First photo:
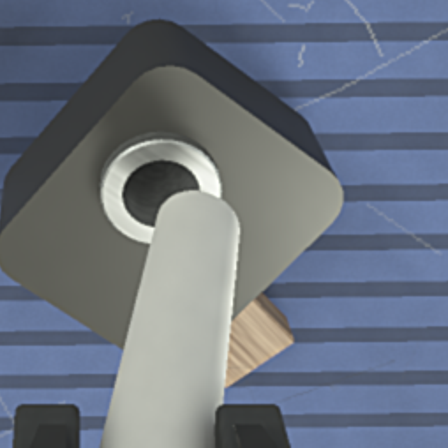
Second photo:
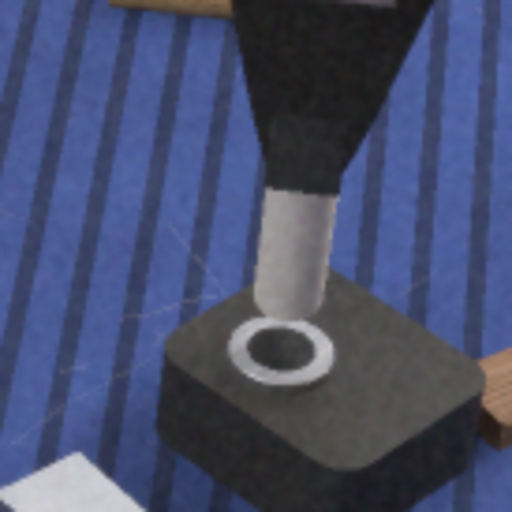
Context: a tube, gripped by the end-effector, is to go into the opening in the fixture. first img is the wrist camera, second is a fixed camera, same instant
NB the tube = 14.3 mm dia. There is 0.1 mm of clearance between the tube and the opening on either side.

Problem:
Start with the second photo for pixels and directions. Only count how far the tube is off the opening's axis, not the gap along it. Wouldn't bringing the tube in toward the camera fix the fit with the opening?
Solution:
Yes
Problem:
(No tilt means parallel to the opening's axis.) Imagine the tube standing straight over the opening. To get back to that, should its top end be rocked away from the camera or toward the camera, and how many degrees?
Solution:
Away from the camera, 13 degrees.
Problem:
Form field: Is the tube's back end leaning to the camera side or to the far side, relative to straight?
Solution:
The back end leans 13° to the camera side.
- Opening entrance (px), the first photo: (161, 194)
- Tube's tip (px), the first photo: (197, 226)
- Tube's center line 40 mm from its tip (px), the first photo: (167, 399)
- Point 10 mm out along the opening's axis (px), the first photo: (166, 226)
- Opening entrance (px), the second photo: (281, 349)
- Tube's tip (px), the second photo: (288, 294)
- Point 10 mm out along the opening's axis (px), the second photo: (286, 311)
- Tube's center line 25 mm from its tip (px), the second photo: (298, 216)
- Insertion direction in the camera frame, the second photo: [-0.02, 0.67, 0.74]
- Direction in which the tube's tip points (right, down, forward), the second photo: [0.03, 0.48, 0.88]
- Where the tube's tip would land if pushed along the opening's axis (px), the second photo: (282, 332)
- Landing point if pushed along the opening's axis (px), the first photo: (190, 193)
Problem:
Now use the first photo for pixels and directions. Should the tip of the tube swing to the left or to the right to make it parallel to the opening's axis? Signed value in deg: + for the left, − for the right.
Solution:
13
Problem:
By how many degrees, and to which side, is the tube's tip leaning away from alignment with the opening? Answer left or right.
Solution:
13 degrees, right
